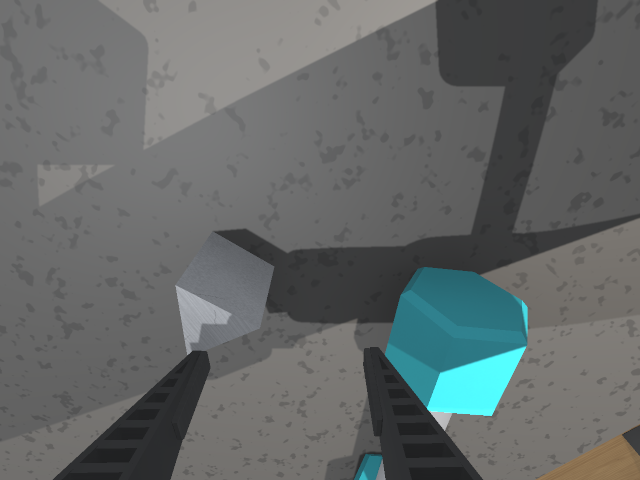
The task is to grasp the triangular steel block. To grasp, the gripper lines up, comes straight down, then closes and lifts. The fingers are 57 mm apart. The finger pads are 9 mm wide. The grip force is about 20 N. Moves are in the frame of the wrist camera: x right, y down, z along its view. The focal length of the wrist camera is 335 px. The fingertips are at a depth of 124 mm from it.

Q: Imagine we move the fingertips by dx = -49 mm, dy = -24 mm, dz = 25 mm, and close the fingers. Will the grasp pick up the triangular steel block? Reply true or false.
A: false
